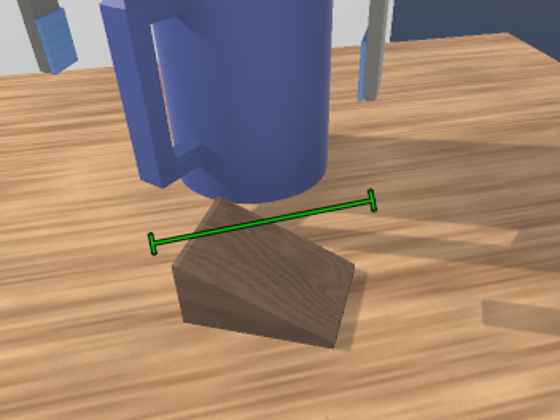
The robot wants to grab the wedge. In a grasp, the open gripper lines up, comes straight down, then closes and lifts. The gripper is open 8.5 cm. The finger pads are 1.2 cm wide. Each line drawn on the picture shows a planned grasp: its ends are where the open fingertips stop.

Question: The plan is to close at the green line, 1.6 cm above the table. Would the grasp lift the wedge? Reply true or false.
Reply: false
